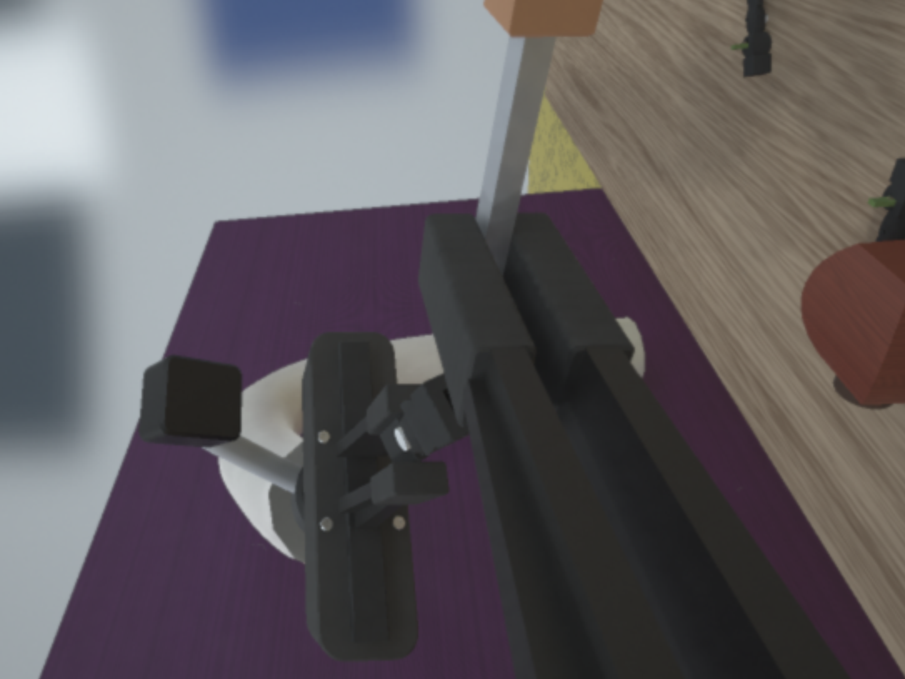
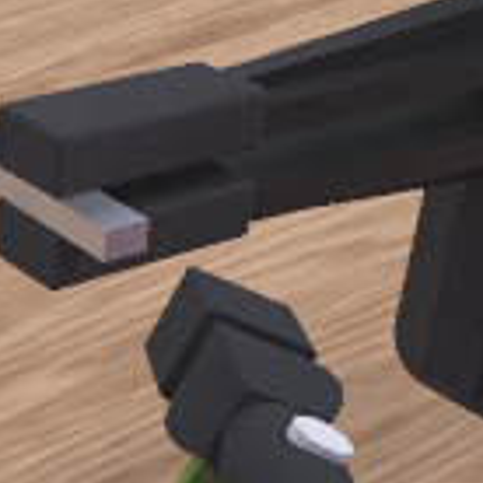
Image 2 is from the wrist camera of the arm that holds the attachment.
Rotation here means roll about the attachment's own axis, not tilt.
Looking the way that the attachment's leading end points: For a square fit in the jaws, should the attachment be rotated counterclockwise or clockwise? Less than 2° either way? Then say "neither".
Counterclockwise

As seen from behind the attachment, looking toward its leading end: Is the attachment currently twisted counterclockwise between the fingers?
No

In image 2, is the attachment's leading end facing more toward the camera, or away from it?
Away
